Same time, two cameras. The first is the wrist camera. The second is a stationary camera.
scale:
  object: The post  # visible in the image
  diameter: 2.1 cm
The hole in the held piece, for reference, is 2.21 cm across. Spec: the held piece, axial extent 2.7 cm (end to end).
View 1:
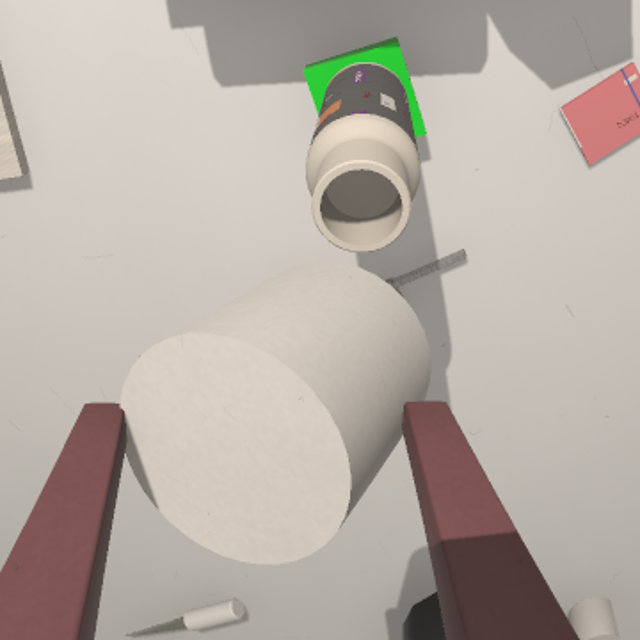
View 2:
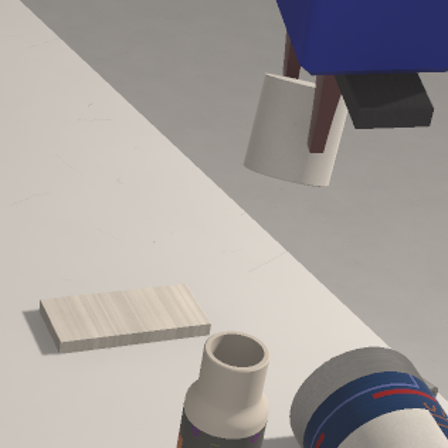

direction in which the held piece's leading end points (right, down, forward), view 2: [-0.23, 0.95, 0.22]
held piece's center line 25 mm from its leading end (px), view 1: (235, 447)
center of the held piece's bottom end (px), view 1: (334, 357)
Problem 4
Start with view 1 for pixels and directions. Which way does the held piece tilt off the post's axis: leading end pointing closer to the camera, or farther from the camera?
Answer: farther
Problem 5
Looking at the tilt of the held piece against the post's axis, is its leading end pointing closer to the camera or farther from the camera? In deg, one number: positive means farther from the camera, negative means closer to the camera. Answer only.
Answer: 10.0
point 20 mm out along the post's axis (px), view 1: (358, 250)
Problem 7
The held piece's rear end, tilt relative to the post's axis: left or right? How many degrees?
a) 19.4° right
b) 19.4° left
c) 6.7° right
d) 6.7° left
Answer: b
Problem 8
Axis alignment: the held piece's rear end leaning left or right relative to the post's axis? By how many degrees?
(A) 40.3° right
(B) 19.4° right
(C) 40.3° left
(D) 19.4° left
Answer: D
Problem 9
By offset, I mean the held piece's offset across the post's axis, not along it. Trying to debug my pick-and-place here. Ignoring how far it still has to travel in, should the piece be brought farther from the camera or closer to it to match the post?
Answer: Farther
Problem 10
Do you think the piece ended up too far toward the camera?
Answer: Yes
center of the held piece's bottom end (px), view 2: (285, 175)
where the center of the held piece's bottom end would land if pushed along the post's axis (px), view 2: (251, 345)
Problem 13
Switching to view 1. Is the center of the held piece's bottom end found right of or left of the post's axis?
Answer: left
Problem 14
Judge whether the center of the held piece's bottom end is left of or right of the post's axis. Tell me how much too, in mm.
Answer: left, 2.4 mm
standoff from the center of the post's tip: 62.3 mm
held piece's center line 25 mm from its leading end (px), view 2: (306, 90)
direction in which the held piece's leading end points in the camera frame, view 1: [0.48, -0.12, 0.87]
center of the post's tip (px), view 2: (237, 350)
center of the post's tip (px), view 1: (361, 208)
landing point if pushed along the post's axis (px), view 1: (351, 184)
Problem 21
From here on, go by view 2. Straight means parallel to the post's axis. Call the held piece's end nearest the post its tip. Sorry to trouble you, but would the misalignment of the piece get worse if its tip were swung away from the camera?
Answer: No
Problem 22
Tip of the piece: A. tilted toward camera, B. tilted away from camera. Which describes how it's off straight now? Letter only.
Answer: A
